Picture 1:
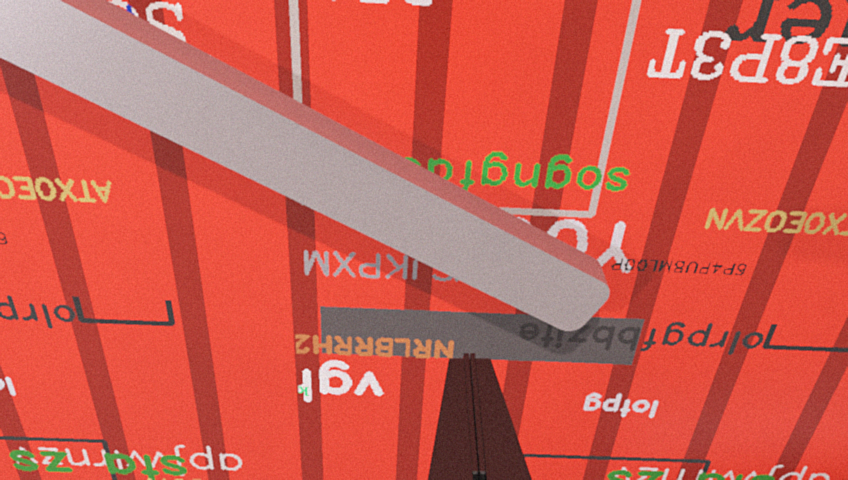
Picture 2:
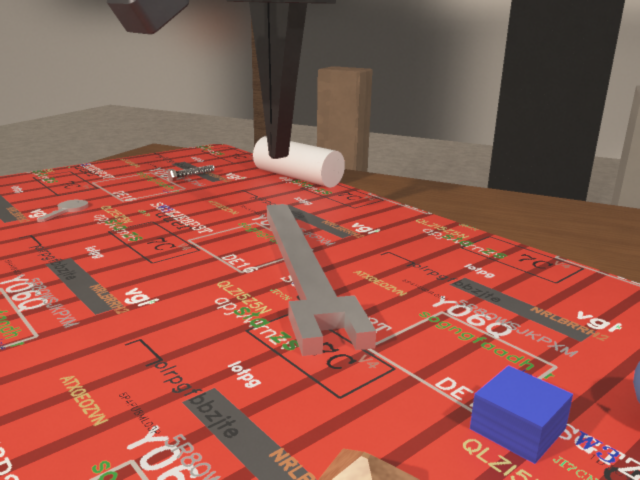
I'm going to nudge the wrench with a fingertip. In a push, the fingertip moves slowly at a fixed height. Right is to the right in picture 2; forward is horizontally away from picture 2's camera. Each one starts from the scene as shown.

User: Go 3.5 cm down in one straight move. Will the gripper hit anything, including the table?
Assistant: No.

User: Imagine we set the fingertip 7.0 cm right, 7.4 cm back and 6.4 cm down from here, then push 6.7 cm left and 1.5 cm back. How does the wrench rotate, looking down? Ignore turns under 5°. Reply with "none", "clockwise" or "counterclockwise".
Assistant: clockwise

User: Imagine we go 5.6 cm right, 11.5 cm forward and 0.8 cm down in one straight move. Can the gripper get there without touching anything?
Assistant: Yes
